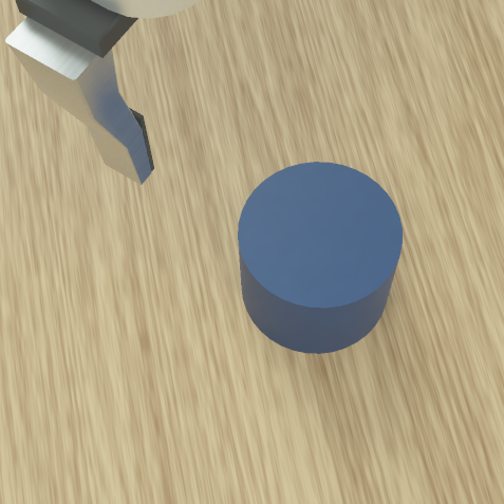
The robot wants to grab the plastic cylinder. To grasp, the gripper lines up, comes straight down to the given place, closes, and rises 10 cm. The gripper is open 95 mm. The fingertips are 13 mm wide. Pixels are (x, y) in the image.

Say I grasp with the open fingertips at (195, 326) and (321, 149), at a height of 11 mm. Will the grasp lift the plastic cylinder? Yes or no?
No
